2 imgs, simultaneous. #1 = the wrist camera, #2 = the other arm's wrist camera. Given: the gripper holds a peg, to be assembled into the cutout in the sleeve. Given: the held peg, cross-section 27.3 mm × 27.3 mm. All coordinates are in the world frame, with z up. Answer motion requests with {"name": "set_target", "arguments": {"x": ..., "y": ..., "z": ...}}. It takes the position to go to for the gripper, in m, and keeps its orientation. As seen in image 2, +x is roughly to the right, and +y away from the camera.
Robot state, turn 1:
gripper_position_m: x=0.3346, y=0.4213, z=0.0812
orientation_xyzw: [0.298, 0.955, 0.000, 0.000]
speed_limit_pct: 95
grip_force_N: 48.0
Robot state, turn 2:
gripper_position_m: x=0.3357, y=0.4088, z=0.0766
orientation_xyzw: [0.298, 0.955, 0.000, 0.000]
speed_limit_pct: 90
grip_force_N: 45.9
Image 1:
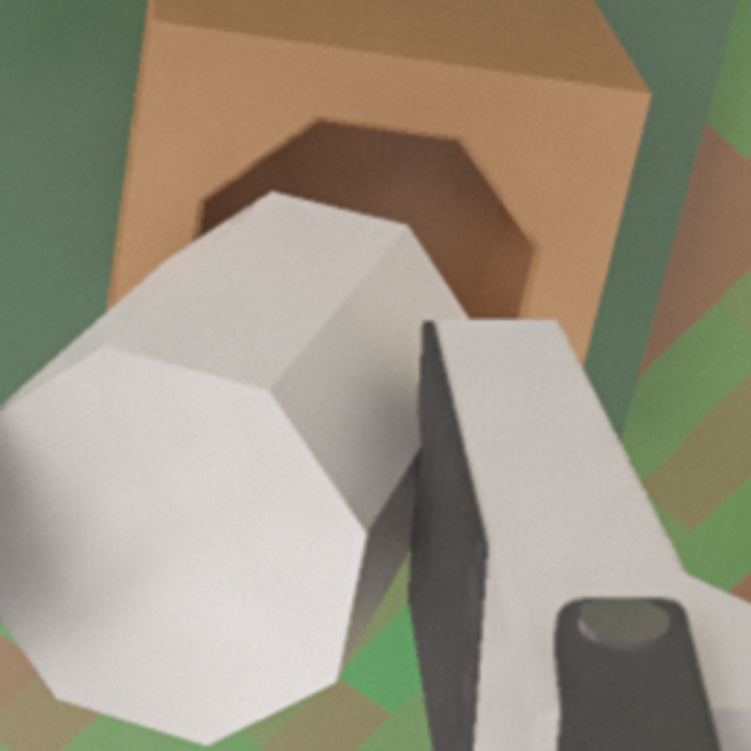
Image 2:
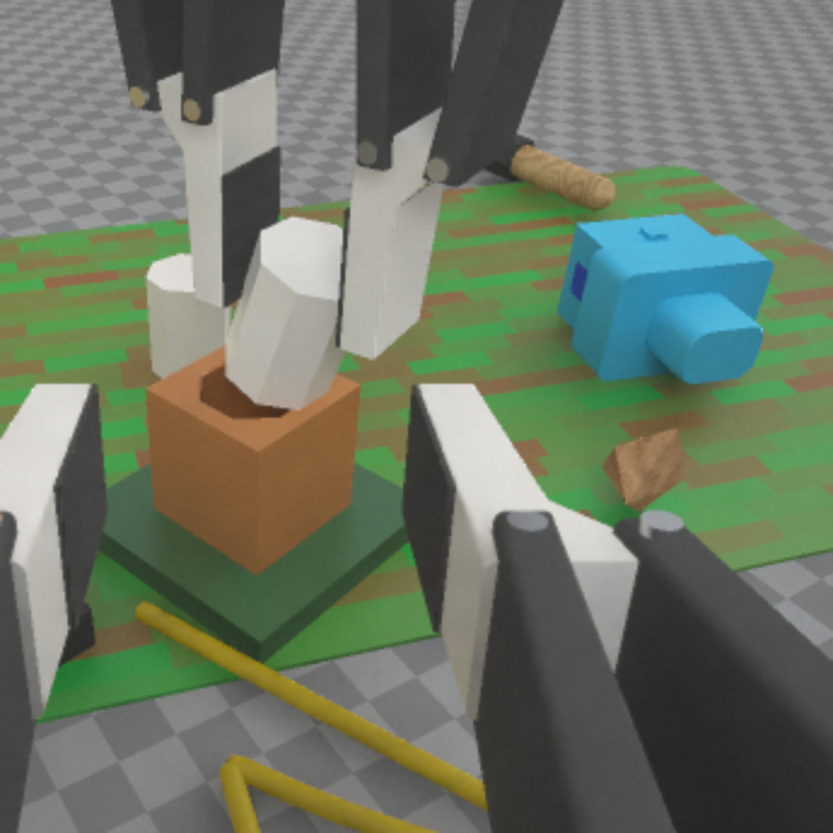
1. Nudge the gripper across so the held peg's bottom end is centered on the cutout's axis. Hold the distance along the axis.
{"name": "set_target", "arguments": {"x": 0.3298, "y": 0.4074, "z": 0.0766}}
